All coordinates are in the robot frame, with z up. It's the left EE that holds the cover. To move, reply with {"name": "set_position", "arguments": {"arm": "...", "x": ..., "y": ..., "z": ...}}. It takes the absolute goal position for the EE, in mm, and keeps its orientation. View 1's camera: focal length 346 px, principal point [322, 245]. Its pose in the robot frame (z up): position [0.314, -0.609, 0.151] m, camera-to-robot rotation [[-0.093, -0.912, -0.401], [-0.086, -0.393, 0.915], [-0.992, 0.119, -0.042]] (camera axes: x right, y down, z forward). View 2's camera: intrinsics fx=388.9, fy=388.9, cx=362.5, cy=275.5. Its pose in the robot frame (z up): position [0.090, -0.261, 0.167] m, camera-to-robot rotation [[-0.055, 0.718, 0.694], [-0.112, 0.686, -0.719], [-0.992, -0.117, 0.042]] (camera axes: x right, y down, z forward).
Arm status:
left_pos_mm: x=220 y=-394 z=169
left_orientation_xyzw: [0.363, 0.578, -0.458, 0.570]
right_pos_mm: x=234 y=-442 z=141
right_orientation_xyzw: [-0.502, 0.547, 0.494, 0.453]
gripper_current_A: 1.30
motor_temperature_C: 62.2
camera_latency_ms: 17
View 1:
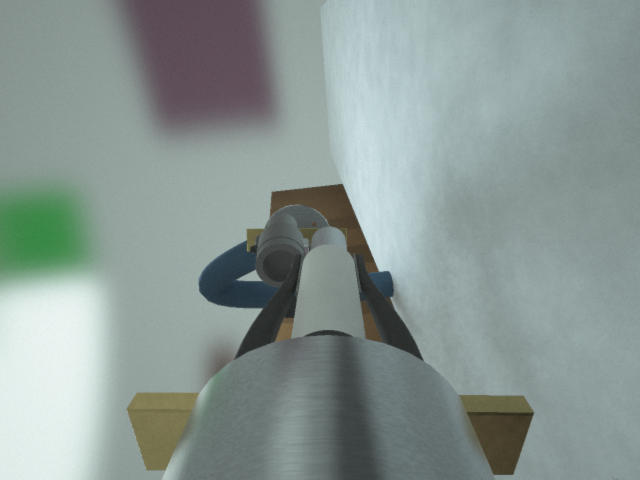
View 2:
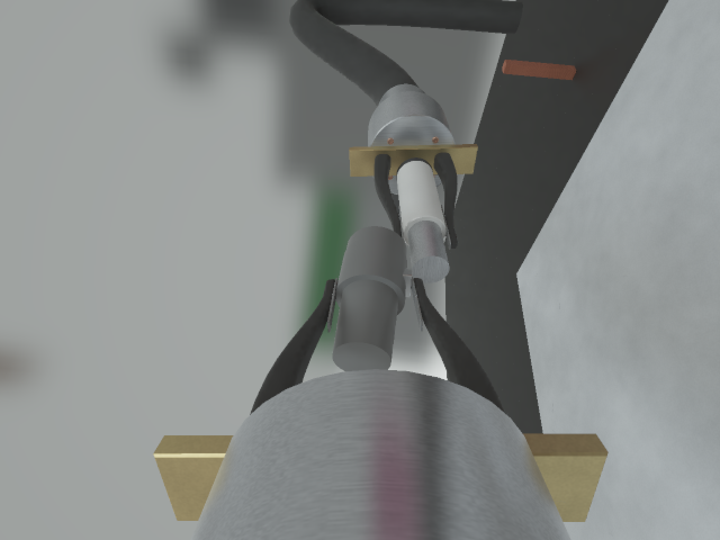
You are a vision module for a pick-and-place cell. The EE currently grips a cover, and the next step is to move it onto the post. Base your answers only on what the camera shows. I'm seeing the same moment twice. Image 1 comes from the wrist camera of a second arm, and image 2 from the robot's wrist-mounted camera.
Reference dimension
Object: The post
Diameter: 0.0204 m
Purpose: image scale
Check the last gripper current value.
1.30 A
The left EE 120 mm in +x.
{"name": "set_position", "arguments": {"arm": "left", "x": 340, "y": -394, "z": 169}}
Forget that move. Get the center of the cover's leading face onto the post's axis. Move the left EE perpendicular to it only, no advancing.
{"name": "set_position", "arguments": {"arm": "left", "x": 234, "y": -397, "z": 138}}
